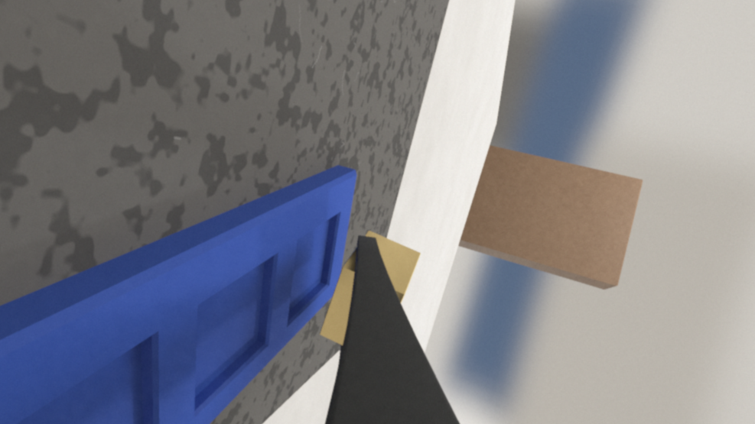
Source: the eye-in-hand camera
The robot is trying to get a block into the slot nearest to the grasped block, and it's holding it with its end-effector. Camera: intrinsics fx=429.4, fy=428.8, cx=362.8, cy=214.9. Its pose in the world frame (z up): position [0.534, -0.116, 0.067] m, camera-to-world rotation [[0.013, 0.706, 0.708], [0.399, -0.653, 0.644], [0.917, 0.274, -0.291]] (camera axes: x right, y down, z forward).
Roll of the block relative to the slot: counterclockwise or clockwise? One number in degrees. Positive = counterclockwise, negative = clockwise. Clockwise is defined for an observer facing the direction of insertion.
+3

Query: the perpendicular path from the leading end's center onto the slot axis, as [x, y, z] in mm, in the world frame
[0.4, 1.7, 0.0]

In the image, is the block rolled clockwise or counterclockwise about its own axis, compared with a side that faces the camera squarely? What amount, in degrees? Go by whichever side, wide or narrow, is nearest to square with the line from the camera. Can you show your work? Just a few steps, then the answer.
Across its leading end, its midline runs from (334, 310) to (356, 246)
Square to the camera, that would run from (327, 318) to (361, 243)
So it's rolled about 35° counterclockwise
=> Counterclockwise, 35 deg

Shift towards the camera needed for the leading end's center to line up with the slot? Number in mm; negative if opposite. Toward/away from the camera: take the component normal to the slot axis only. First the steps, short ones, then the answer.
Leading end at (344, 280), slot at (315, 266)
Gap along the axis ≈ 12.9 mm
Pushed straight in, it lands at (313, 268)
Its miss has a component of 1.2 px closer to the camera
Scale that way ≈ 0.97 px/mm
Offset = 1.2 / 0.97 = 1.2 mm
=> -1.2

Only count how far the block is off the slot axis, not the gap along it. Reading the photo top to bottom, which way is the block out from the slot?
Toward the bottom

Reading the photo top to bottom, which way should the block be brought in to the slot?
Toward the top

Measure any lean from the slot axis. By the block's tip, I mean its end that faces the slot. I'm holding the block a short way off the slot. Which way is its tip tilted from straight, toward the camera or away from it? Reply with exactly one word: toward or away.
toward

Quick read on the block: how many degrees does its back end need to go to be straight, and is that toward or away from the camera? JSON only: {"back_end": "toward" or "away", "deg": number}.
{"back_end": "toward", "deg": 10}

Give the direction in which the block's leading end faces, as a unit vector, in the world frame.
[-0.19, -0.02, -0.98]

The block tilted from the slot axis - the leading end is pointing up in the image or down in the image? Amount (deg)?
Up, 5 deg

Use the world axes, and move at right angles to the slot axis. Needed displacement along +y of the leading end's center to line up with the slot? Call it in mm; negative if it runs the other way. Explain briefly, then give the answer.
Move down in the image ≈ -1.2 mm, along [0.55, -0.84, 0.00]
Move farther from the camera ≈ 1.3 mm, along [0.84, 0.55, 0.00]
y: -1.2 × -0.84 + 1.3 × 0.55 = 1.7 mm
=> +1.7
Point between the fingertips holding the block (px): (358, 279)
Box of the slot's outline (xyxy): [288, 214, 339, 324]
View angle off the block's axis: 83 deg
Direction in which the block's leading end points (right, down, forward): [-0.91, -0.39, 0.14]
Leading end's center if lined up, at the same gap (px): (346, 277)
